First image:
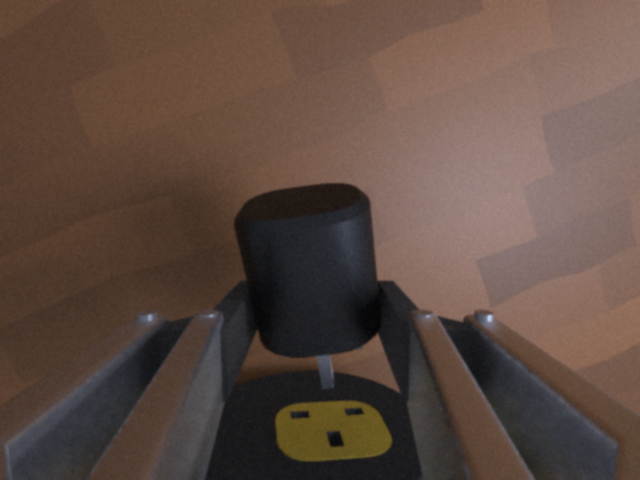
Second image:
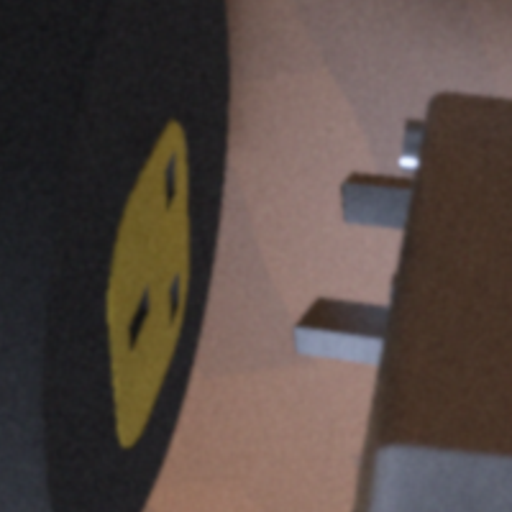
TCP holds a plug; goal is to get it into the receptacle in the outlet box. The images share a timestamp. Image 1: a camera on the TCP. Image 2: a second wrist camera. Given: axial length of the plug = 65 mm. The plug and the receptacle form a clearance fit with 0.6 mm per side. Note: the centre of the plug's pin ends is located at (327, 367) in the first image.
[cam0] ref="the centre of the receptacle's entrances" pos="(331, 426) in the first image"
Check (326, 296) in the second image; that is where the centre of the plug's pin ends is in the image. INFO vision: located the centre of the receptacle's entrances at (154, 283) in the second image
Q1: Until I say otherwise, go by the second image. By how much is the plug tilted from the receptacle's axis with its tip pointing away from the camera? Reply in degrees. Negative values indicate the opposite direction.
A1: 17

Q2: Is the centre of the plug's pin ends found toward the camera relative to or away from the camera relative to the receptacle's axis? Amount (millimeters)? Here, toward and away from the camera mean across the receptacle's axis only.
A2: 2.2 mm toward

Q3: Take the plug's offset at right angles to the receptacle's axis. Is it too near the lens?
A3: Yes

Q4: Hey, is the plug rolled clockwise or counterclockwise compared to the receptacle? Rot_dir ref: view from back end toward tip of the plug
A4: clockwise

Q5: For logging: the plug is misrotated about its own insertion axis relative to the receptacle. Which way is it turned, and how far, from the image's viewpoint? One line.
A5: clockwise 9 degrees
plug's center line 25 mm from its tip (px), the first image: (318, 309)
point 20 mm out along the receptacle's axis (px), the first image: (333, 377)
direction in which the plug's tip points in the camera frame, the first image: [0.13, 0.91, 0.39]
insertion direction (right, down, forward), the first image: [-0.03, 0.99, 0.15]
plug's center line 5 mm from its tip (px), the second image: (359, 300)
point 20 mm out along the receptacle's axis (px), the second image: (295, 301)
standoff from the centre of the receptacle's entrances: 24.3 mm
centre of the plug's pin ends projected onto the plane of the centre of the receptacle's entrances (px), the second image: (152, 273)
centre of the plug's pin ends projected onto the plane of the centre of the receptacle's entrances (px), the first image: (325, 428)
